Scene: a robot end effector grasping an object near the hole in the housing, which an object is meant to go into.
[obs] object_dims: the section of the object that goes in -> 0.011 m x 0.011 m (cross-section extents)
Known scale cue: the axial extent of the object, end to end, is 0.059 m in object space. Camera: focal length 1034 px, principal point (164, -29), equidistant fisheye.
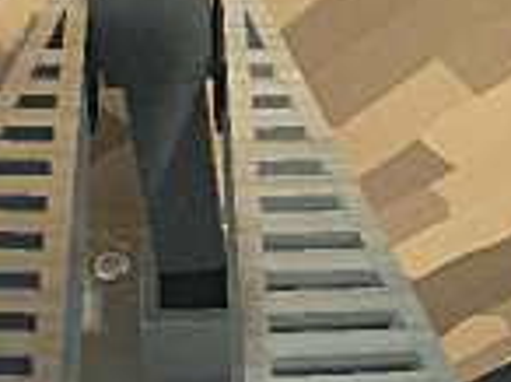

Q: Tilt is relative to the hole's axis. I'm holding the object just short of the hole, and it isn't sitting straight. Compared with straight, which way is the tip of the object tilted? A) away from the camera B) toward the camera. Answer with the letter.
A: B

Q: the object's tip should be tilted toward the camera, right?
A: no

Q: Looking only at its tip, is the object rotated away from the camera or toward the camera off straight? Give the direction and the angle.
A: Toward the camera, 5°

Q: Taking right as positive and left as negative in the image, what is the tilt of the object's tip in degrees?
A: 4°

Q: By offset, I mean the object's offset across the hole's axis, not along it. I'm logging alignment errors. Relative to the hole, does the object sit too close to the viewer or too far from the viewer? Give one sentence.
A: It sits too far from the viewer.
